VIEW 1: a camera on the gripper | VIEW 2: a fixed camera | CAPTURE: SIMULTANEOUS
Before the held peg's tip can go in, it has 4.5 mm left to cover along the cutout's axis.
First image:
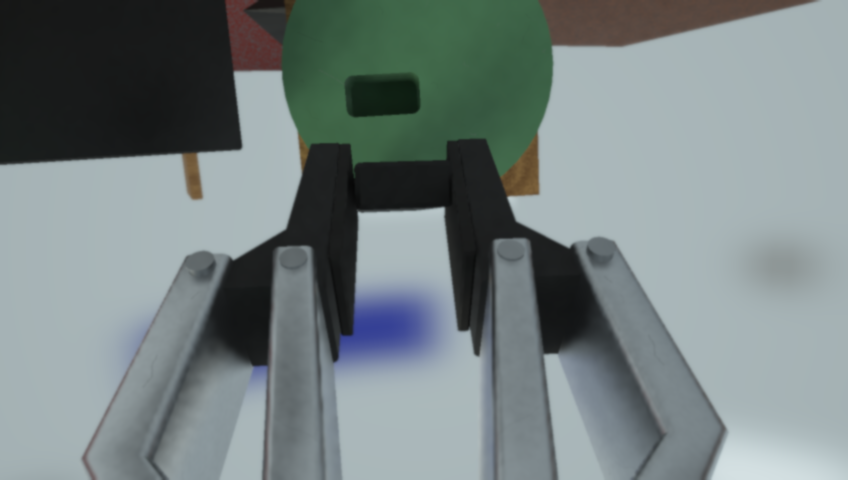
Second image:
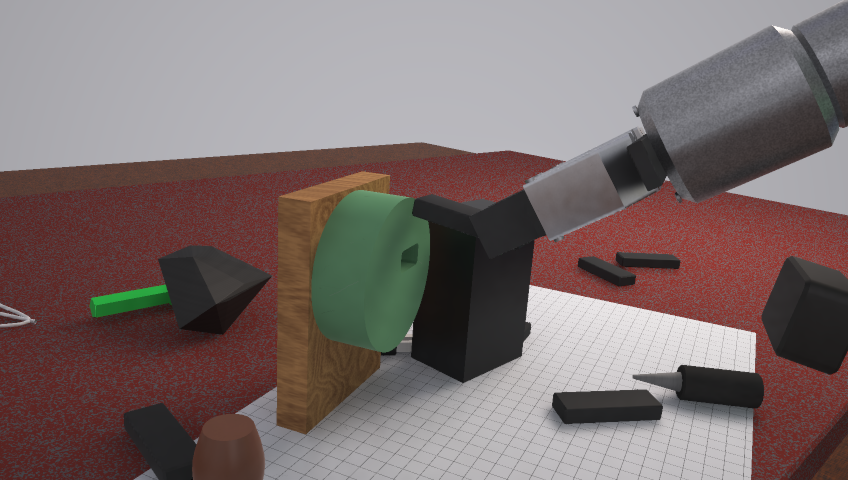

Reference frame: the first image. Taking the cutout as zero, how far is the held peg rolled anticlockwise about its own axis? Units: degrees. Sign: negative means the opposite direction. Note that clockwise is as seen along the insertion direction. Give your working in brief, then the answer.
Across its tip, its midline runs from (388, 183) to (389, 208)
Matched to the cutout, that would run from (388, 183) to (390, 208)
So it's rolled about 2° clockwise
So: -2

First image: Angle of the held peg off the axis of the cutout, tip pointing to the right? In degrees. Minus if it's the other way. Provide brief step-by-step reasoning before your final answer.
Tip at (389, 196)
50 mm back along its center line: (401, 186)
If it were straight, that would be at (385, 219)
The difference has a component of 16.4 px to the right
At about 4.69 px/mm, that's 16.4 / 4.69 = 3.5 mm
Its tail end leans asin(3.5 / 50) = 4° that way, so its tip points to the left
So: -4

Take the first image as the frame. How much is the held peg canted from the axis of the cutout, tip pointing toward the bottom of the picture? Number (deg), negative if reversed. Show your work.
Tip at (389, 196)
50 mm back along its center line: (401, 186)
If it were straight, that would be at (385, 219)
The difference has a component of 31.9 px toward the top of the picture
At about 4.66 px/mm, that's 31.9 / 4.66 = 6.8 mm
Its tail end leans asin(6.8 / 50) = 8° that way, so its tip points toward the bottom of the picture
So: 8

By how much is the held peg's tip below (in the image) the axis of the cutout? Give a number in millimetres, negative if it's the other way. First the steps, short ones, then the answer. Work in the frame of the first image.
Tip at (389, 196), cutout at (382, 94)
Gap along the axis ≈ 4.5 mm
Pushed straight in, it lands at (389, 194)
Its miss has a component of 99.8 px toward the bottom of the picture
Scale that way ≈ 3.33 px/mm
Offset = 99.8 / 3.33 = 30.0 mm
So: 30.0

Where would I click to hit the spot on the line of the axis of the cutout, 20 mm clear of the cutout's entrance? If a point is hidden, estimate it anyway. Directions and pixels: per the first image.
(380, 88)

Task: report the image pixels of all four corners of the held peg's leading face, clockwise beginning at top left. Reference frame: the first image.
(359, 184), (417, 182), (418, 207), (360, 209)

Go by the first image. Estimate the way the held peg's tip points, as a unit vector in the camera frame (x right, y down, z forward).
[-0.10, -0.05, 0.99]

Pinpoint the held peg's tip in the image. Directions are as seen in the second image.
(421, 204)

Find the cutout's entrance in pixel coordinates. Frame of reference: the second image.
(409, 258)

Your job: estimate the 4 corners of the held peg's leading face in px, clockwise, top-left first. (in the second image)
(414, 199), (430, 195), (427, 208), (411, 213)

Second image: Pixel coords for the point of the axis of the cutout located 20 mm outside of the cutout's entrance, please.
(444, 264)

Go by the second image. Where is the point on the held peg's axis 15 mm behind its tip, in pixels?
(446, 212)

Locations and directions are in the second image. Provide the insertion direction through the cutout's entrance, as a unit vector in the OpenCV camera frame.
[-0.92, -0.16, 0.35]

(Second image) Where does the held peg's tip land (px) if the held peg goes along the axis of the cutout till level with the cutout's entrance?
(413, 202)

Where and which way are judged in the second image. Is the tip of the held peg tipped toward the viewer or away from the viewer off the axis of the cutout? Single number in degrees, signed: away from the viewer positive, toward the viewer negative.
2

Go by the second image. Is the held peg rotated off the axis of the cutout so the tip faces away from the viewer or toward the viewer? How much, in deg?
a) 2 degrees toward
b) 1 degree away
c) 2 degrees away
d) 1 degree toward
c
